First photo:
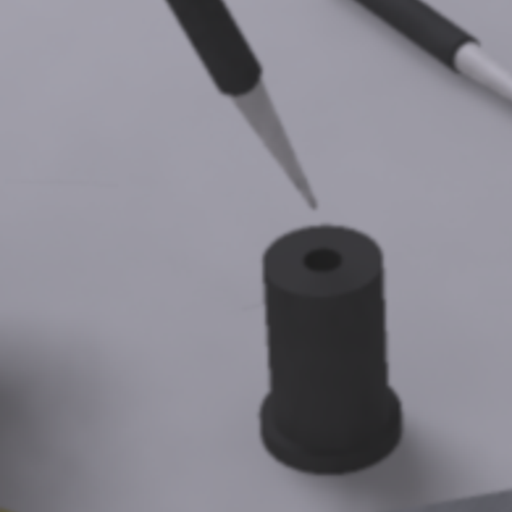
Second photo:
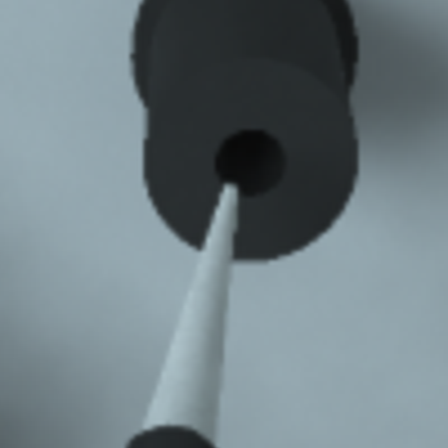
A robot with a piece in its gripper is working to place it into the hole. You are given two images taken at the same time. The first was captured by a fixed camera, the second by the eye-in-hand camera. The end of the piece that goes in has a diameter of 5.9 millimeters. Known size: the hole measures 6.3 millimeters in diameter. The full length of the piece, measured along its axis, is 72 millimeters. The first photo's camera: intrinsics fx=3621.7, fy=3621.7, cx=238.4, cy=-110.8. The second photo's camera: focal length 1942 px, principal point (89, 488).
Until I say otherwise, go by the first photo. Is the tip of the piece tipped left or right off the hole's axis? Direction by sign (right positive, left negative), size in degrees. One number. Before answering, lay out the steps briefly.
Tip at (314, 206)
30 mm back along its center line: (240, 78)
If it were straight, that would be at (306, 45)
The difference has a component of 67.7 px left
At about 6.55 px/mm, that's 67.7 / 6.55 = 10.3 mm
Its tail end leans asin(10.3 / 30) = 20° that way, so its tip points right
Answer: 20
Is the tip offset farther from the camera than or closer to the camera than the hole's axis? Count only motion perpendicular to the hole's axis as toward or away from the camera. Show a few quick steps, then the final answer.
The first photo: tip at (314, 206), hole at (322, 260)
The second photo: tip at (230, 190), hole at (250, 163)
Let g be the gap along the axis, d the offset away from the first photo's camera, and s the offset to the right in the first photo
s ≈ -0.8 mm
In the first photo it looks 8.4 mm out along the axis: 0.81 g + 0.58 d = 8.4
In the second photo it looks 2.2 mm out along the axis: 0.36 g - 0.74 d - 0.57 s = 2.2
Solving: g = 8.9 mm, d = 2.0 mm
Answer: farther
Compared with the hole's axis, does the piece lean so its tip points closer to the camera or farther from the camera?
farther
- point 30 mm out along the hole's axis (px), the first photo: (314, 101)
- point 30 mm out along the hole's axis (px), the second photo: (259, 305)
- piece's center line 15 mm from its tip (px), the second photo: (204, 316)
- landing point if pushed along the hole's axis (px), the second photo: (229, 153)
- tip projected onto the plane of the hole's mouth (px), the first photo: (317, 253)
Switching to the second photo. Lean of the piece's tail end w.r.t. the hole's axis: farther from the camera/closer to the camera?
farther
